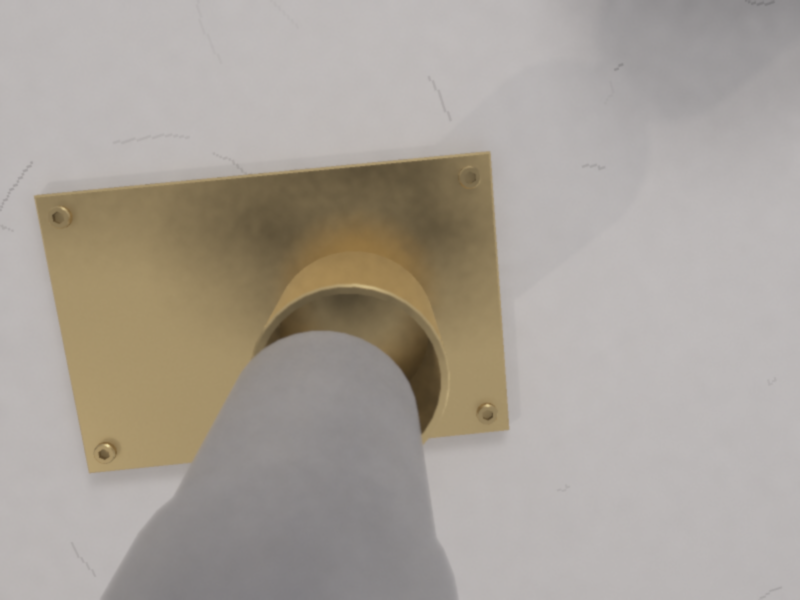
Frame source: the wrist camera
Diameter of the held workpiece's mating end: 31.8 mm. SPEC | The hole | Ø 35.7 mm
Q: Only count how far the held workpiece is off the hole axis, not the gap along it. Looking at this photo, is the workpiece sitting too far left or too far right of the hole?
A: It's sitting too far left.
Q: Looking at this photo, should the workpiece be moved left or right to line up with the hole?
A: It should be moved right.
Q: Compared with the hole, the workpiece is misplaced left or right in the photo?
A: Left
